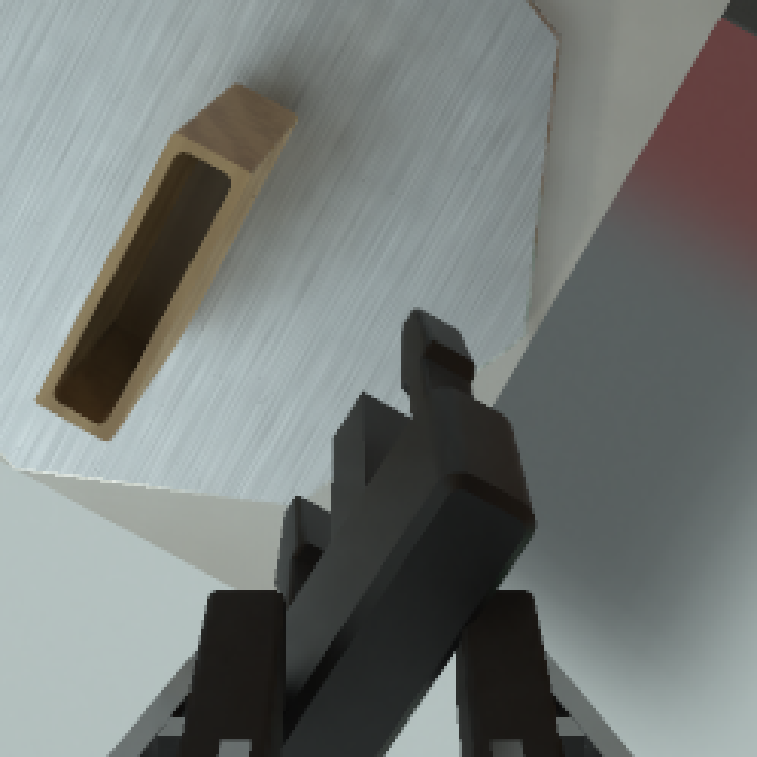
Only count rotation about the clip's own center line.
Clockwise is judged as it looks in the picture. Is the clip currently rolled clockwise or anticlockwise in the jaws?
Clockwise
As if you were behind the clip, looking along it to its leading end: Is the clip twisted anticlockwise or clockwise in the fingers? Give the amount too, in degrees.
31° clockwise
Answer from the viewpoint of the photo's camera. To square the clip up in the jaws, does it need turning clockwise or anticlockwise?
Anticlockwise
